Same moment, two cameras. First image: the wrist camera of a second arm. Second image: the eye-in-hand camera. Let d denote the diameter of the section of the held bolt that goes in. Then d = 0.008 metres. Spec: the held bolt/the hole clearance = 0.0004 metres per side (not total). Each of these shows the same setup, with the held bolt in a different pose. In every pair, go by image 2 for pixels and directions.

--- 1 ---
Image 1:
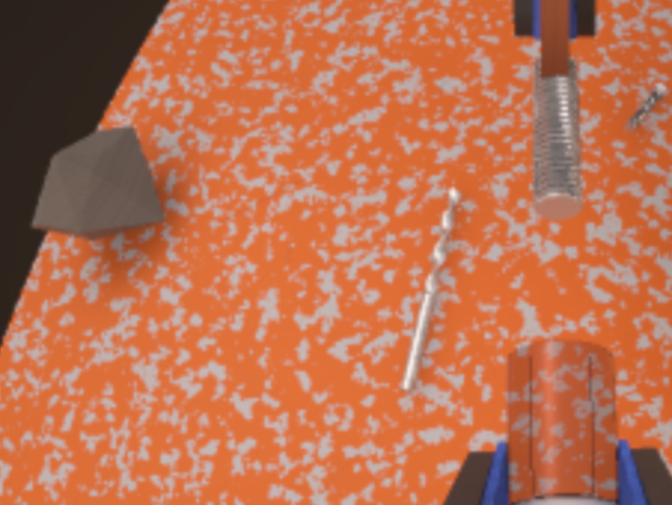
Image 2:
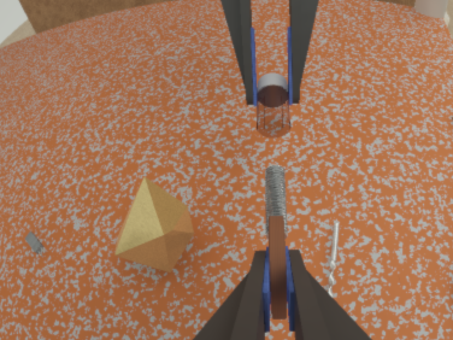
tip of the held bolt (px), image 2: [274, 170]
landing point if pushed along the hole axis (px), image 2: [273, 127]

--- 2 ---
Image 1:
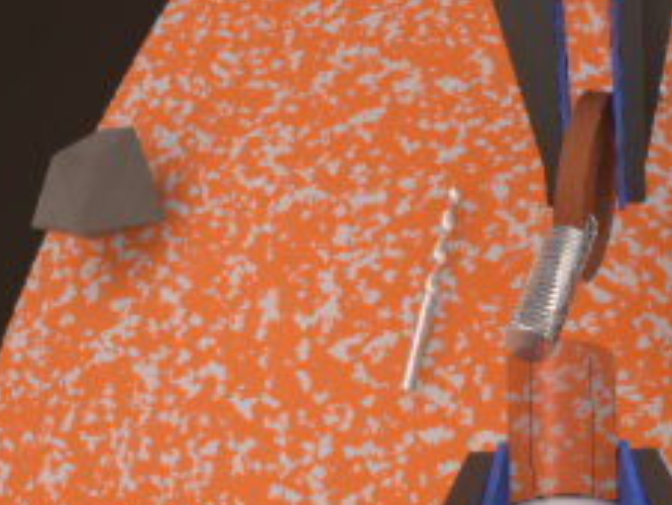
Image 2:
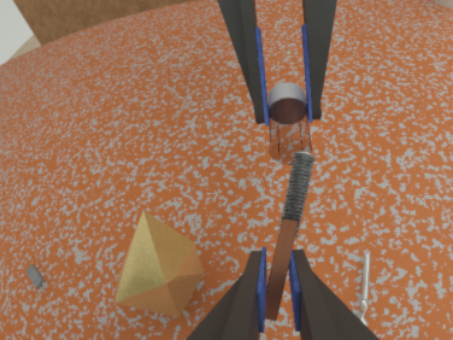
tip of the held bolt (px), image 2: [304, 155]
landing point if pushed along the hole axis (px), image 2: [304, 151]

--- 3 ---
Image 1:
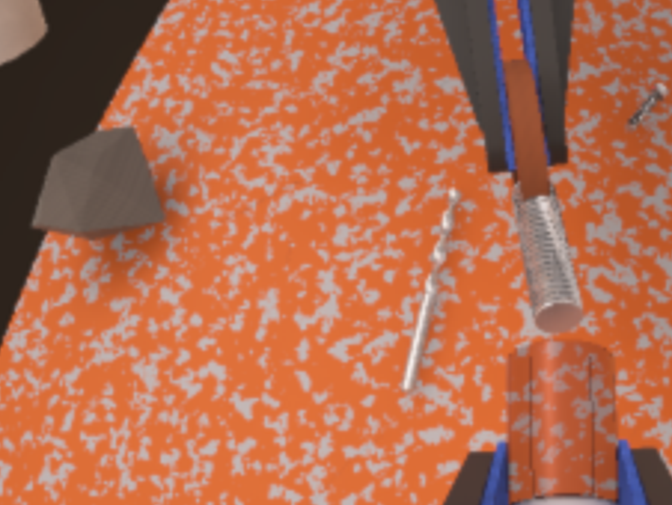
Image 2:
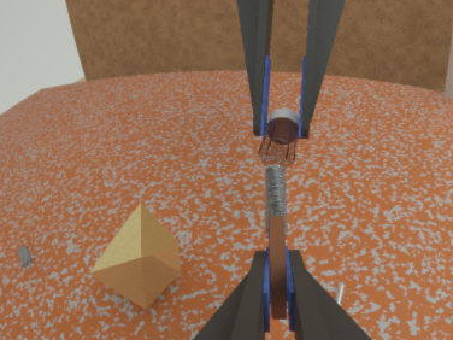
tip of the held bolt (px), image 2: [274, 170]
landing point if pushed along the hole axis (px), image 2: [277, 160]

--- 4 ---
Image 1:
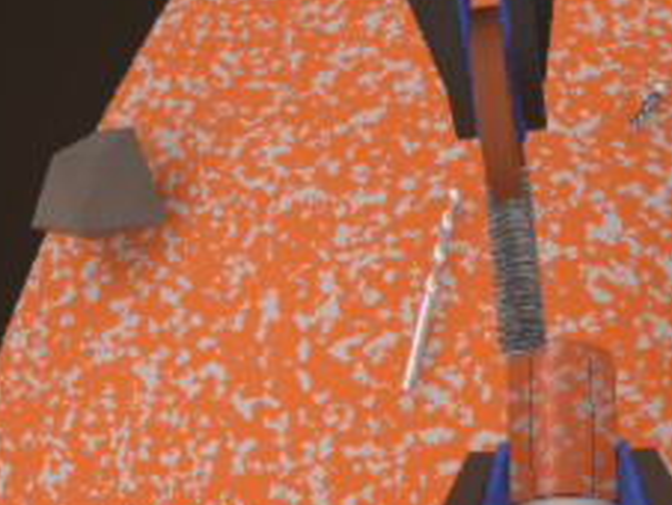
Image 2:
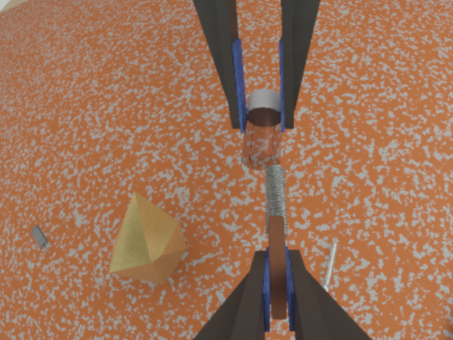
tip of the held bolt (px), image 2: [274, 170]
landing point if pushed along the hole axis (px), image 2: [275, 167]

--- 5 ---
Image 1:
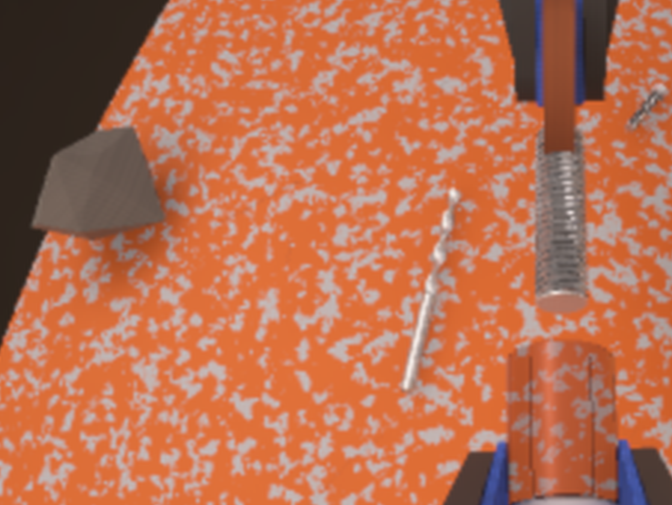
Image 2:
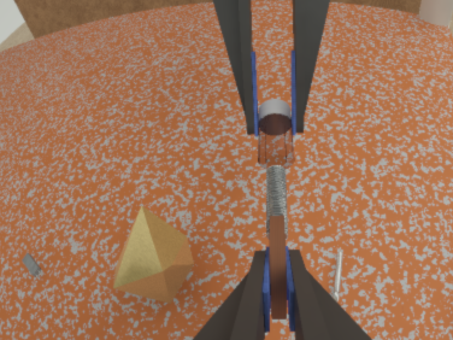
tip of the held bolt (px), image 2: [276, 170]
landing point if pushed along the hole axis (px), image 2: [275, 157]
